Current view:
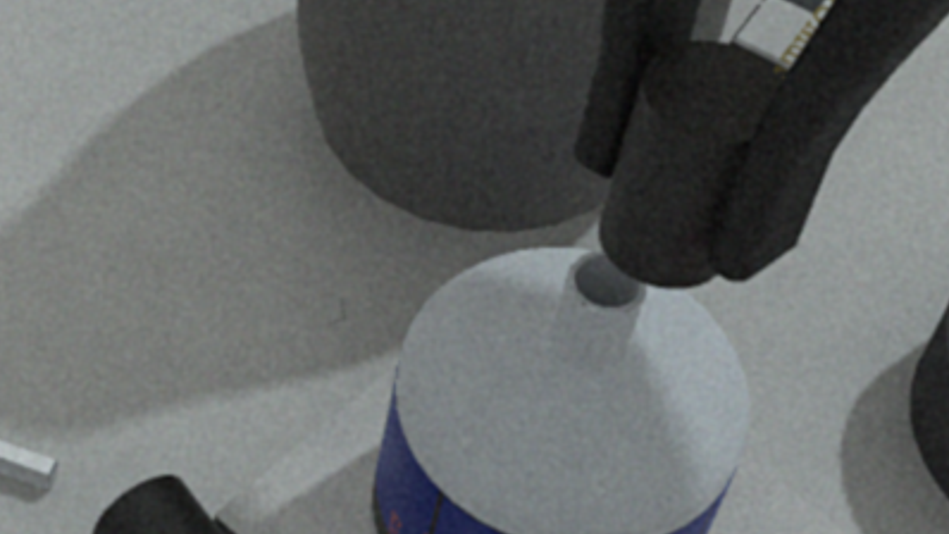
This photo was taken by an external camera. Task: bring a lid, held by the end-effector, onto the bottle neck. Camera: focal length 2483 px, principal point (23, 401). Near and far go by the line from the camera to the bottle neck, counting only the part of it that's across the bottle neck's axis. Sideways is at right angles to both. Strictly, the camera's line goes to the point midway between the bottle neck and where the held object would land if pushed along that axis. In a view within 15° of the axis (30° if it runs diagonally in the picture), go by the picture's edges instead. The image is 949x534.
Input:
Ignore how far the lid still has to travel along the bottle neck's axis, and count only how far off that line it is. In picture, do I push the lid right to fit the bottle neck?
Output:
No

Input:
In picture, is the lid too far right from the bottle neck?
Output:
Yes

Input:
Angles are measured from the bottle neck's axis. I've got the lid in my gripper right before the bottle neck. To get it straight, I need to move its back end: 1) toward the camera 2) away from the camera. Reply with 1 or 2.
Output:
1

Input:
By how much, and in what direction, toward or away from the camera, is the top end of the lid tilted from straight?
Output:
3° away from the camera

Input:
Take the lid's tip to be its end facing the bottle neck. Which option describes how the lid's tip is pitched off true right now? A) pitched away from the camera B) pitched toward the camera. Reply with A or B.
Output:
B
